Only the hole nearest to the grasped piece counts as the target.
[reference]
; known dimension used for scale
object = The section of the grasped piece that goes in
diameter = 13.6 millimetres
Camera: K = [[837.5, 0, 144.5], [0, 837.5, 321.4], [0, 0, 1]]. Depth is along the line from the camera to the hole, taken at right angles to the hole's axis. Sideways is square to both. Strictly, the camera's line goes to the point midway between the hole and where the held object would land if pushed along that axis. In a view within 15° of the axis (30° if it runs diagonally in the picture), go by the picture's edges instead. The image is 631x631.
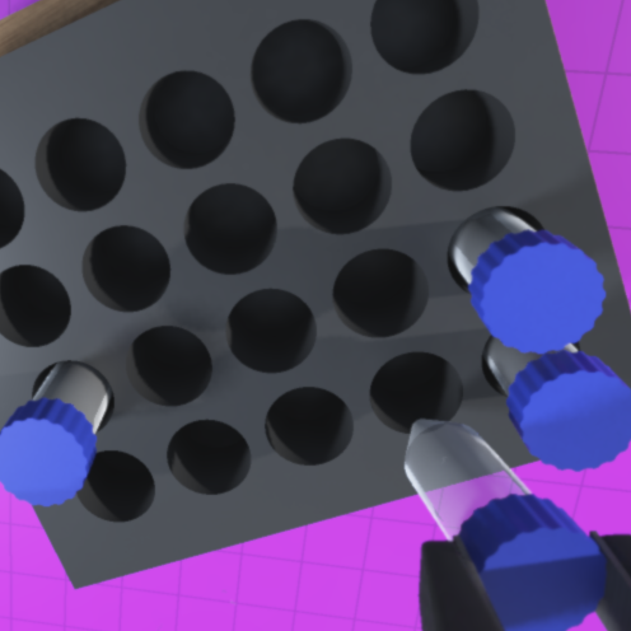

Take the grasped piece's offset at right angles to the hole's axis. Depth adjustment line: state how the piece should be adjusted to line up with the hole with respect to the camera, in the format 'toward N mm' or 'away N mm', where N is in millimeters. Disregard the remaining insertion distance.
toward 3.3 mm
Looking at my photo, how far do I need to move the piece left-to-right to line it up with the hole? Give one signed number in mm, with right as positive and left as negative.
+1.2 mm
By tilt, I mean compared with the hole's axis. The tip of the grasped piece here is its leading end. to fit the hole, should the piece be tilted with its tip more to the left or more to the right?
right
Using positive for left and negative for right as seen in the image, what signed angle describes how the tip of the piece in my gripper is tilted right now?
9°
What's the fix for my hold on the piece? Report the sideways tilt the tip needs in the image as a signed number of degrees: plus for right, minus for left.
9°
